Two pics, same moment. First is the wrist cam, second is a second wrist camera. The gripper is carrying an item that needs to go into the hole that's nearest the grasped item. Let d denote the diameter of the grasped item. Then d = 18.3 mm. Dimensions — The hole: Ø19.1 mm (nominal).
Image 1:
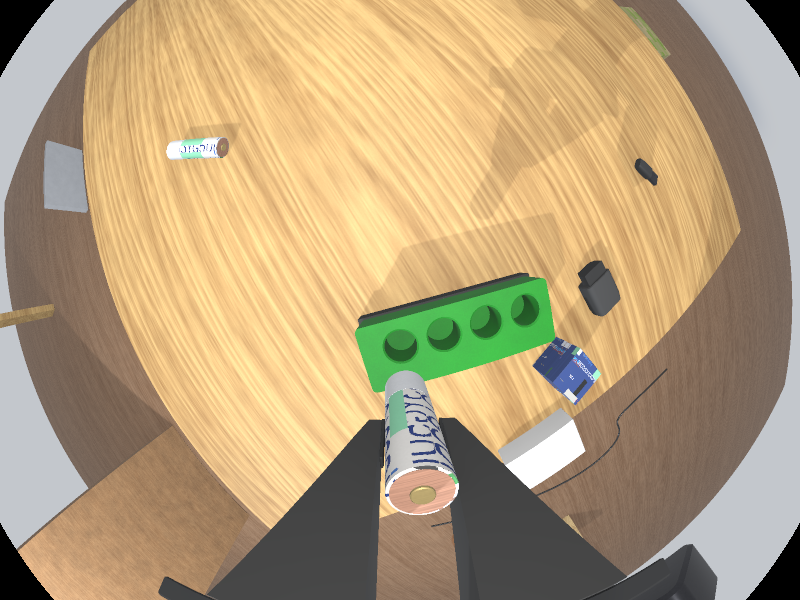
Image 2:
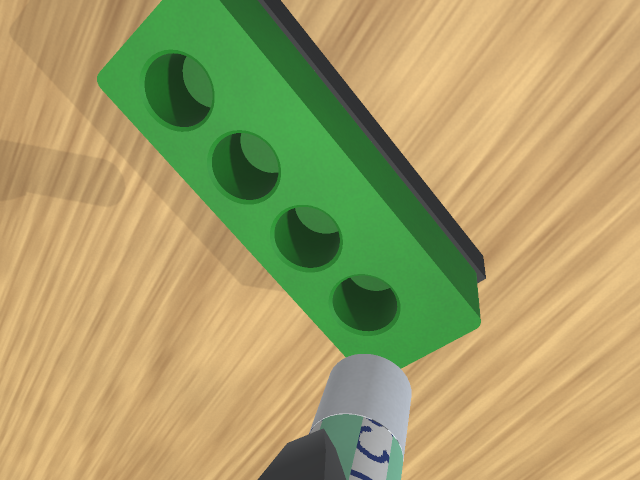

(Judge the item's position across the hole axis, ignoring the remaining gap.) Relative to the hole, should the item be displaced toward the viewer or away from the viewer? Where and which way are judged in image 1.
Toward the viewer
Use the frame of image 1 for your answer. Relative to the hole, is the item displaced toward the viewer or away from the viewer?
Away from the viewer
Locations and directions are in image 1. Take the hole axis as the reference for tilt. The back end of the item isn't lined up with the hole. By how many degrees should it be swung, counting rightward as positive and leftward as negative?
-3°
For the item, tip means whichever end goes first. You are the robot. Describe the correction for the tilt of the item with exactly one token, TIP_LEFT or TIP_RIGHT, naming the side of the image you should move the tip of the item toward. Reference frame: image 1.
TIP_RIGHT
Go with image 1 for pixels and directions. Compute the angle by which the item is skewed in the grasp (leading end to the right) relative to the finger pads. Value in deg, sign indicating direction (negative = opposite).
-3
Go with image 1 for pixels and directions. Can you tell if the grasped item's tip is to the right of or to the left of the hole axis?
right
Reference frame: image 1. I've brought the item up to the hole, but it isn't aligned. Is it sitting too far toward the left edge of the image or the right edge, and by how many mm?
The right edge, 2 mm
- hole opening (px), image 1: (400, 346)
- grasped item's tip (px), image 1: (405, 389)
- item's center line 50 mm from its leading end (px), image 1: (416, 458)
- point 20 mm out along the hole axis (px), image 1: (400, 357)
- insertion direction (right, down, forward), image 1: [0.00, -0.11, 0.99]
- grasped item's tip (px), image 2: (369, 388)
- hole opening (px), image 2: (364, 305)
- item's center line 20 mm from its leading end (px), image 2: (353, 455)
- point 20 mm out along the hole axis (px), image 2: (353, 347)
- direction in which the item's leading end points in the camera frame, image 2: [0.23, -0.38, 0.89]
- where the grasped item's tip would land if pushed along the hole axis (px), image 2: (387, 292)
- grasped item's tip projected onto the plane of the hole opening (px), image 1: (404, 360)
